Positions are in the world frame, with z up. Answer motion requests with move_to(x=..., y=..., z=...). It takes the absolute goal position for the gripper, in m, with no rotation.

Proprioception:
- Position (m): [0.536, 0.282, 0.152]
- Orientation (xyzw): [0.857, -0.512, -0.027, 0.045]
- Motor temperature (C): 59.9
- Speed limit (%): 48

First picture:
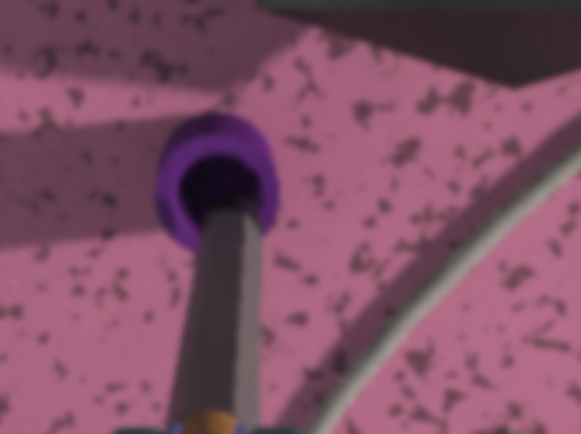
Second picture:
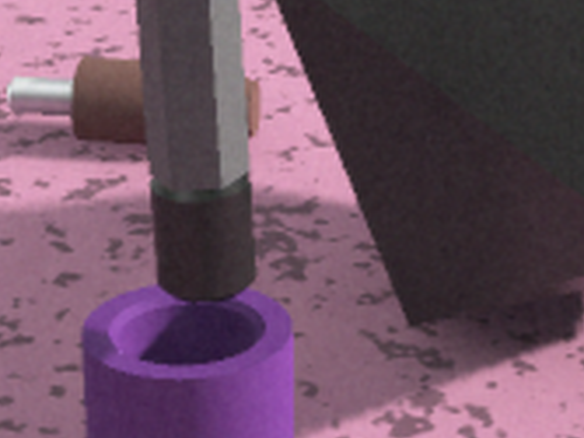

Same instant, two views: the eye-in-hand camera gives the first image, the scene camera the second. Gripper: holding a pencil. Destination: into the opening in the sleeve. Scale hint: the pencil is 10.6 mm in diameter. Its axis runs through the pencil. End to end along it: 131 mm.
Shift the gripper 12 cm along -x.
move_to(x=0.416, y=0.282, z=0.152)
